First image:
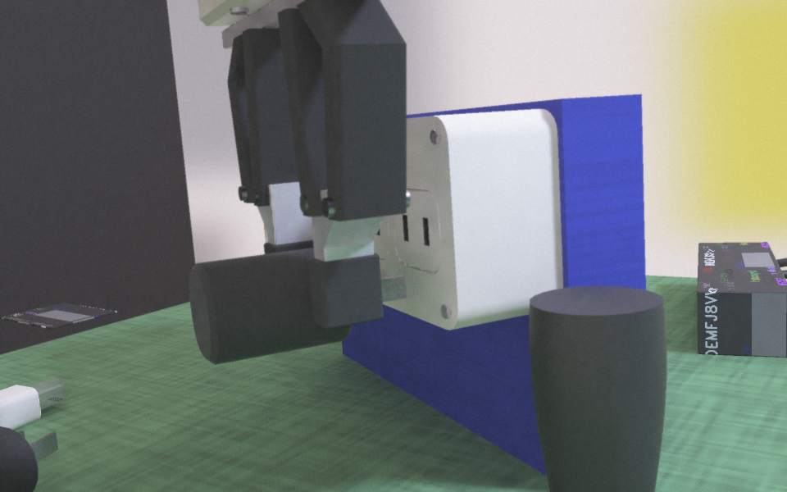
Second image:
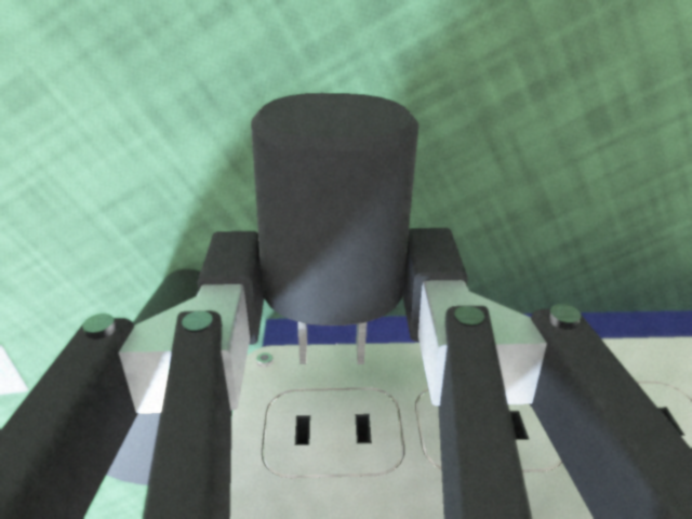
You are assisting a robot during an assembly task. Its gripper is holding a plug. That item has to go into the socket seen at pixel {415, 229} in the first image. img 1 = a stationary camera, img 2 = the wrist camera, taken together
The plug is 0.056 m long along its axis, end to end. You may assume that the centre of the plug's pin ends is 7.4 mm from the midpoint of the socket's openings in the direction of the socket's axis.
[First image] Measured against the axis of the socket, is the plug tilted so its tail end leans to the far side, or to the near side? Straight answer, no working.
Far side

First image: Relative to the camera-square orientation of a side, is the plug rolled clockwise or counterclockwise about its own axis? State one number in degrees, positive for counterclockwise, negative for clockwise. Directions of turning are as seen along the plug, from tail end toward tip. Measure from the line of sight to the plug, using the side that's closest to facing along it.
-12

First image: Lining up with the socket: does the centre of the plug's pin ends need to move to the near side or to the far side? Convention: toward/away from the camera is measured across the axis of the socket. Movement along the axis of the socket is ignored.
Near side

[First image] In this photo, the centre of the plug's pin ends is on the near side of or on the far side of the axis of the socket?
Far side

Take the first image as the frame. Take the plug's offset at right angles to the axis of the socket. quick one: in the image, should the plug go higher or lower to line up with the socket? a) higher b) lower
a

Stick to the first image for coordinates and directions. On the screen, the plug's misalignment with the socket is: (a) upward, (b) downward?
(b) downward
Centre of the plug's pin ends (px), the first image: [396, 283]
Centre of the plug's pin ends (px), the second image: [331, 355]
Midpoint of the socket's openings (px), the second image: [333, 429]
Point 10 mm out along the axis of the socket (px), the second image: [332, 395]
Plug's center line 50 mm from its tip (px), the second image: [334, 145]
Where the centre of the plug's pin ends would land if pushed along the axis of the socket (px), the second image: [332, 379]
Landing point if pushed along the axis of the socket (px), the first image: [418, 279]

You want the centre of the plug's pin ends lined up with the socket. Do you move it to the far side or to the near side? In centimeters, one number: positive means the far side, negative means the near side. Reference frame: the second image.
-1.45

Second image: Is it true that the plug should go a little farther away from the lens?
No
